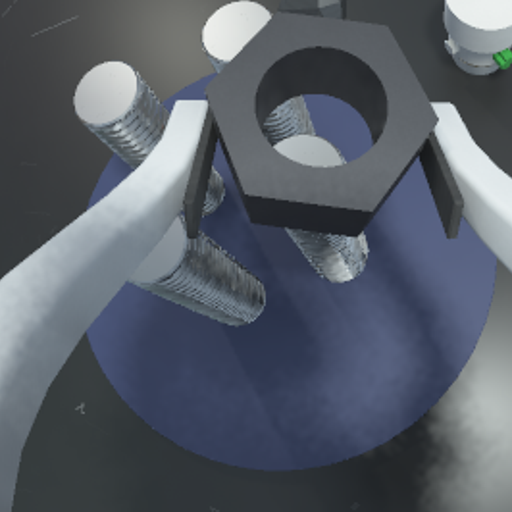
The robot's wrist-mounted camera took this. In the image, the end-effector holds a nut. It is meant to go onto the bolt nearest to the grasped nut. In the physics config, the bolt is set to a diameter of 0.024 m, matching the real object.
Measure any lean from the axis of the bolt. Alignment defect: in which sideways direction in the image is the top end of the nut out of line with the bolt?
Right

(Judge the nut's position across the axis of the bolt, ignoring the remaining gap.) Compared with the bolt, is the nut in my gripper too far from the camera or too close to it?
It's too close to the camera.

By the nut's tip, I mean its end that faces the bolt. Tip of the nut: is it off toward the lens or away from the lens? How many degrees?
Away from the lens, 6°

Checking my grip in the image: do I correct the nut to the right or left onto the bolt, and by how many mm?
Left, 5.8 mm

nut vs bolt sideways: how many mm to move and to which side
5.8 mm, left
